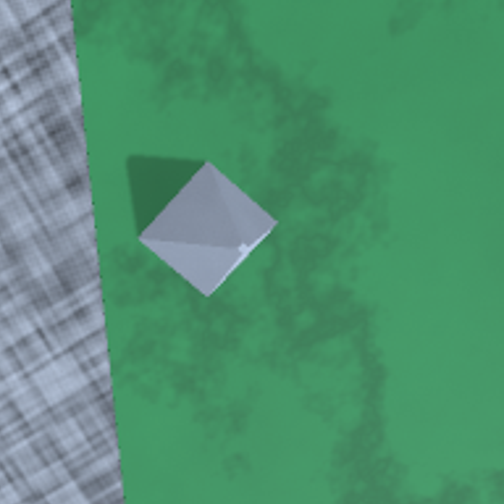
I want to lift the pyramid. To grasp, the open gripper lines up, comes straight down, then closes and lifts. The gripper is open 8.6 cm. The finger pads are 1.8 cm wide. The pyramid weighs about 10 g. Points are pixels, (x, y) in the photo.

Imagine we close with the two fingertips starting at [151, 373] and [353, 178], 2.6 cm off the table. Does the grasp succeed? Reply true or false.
false
